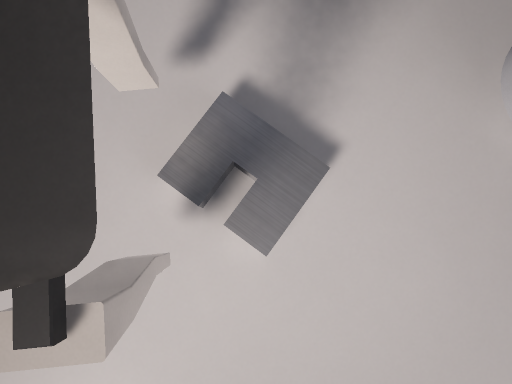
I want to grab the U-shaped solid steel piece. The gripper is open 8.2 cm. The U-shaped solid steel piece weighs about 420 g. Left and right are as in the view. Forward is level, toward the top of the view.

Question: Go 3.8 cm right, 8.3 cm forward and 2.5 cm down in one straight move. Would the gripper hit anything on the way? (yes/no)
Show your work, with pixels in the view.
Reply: Path of the gripper's tip: (143, 169) to (226, 40)
Height above the table: 2.7 cm to 0.3 cm
After 4.8 cm, a finger hits the U-shaped solid steel piece at (176, 184).
Answer: yes
